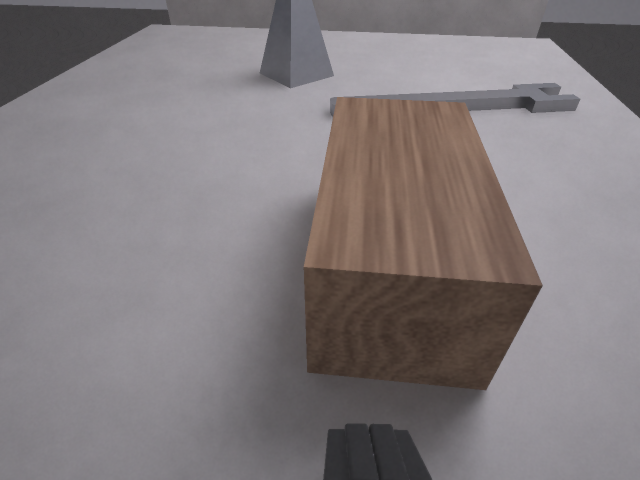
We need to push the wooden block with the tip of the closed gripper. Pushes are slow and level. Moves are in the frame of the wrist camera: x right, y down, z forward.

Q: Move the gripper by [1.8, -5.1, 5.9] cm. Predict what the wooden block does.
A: It slides along with almost no turn.

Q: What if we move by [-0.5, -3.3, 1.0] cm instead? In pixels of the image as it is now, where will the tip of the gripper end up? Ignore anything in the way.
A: [341, 296]

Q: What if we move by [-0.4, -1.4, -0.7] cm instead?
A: [353, 402]
